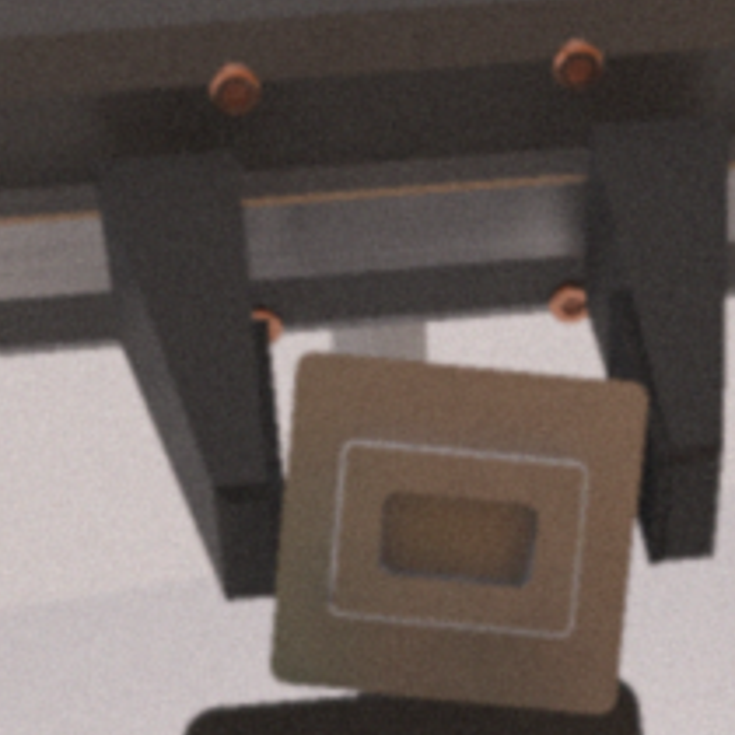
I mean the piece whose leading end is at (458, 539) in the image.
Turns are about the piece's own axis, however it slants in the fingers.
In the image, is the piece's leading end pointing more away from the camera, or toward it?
toward

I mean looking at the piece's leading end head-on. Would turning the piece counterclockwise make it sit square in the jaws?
yes

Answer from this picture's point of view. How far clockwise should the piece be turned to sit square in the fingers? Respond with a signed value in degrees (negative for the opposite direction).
-10
